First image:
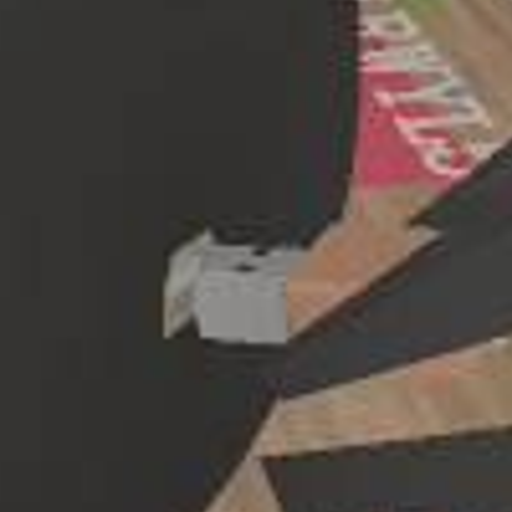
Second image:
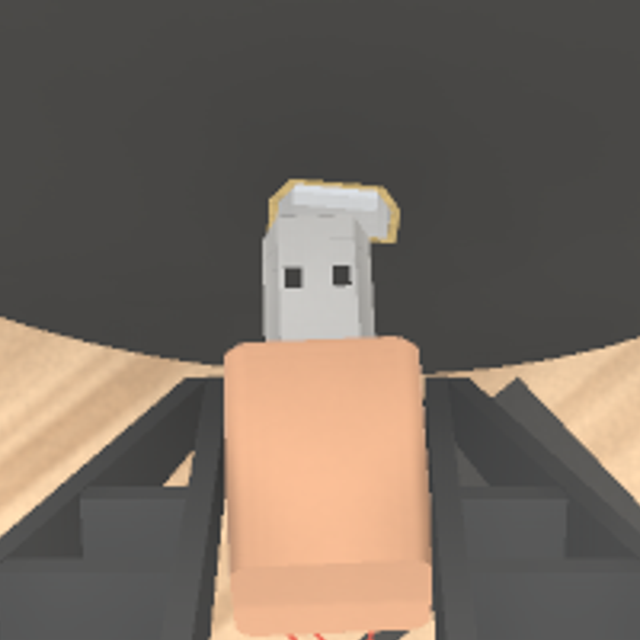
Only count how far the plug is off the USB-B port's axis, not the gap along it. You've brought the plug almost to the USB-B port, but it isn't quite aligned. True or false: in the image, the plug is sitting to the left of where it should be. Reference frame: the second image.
True
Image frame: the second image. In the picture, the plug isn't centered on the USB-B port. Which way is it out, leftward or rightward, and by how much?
Leftward, 1.2 mm
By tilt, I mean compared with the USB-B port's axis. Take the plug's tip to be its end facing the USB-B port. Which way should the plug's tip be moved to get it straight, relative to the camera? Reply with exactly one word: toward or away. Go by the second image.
toward
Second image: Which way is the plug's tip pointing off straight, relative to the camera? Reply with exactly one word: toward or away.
away
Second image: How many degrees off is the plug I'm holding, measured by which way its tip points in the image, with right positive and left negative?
-6°
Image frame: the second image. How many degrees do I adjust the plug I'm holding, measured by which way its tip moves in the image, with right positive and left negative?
6°
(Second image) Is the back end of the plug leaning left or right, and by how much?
Right, 6°
